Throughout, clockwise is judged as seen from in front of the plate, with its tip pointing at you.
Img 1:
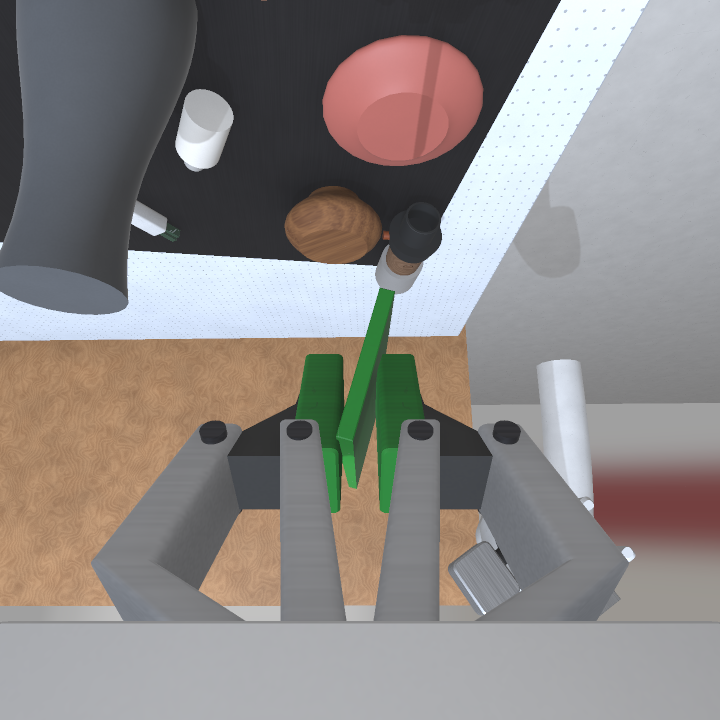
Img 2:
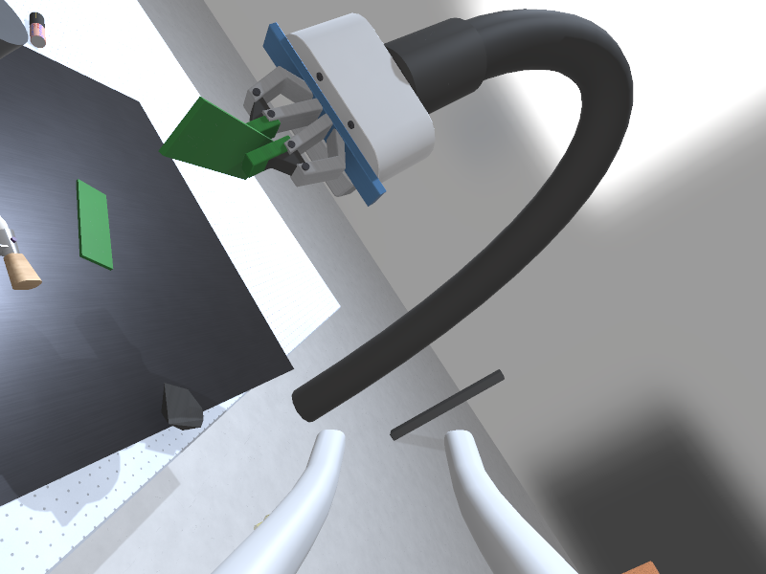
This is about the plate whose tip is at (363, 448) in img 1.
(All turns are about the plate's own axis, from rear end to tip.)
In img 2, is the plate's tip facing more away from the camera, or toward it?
toward

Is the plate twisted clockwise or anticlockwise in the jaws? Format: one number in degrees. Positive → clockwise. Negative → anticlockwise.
-15
